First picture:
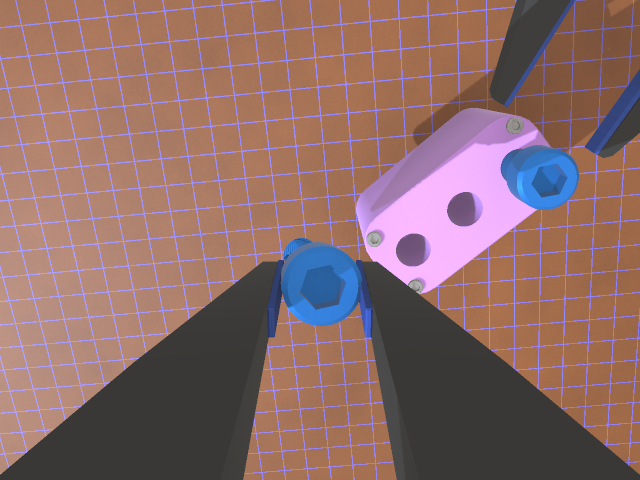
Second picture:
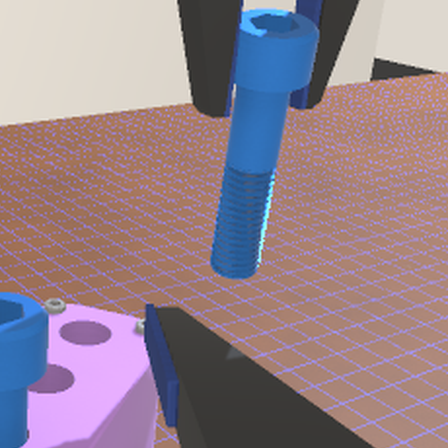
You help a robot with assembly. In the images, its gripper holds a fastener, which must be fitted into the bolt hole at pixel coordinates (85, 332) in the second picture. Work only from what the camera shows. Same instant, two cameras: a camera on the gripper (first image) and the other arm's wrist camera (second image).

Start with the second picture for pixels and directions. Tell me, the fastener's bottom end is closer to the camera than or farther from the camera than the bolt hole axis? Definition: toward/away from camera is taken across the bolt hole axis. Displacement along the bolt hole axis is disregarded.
farther

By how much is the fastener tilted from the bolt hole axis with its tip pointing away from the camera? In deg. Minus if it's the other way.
13

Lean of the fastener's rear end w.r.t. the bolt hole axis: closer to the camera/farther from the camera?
closer

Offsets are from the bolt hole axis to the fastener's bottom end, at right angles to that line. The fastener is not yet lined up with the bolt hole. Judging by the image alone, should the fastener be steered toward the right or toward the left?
Toward the left

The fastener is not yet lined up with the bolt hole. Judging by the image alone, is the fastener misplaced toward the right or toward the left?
Toward the right
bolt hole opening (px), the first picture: (413, 250)
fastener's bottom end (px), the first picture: (300, 255)
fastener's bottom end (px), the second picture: (233, 266)
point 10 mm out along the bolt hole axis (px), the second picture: (87, 294)
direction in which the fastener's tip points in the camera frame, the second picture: [-0.01, 0.80, 0.60]
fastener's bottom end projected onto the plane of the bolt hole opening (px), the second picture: (228, 307)
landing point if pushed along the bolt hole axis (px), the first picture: (301, 245)
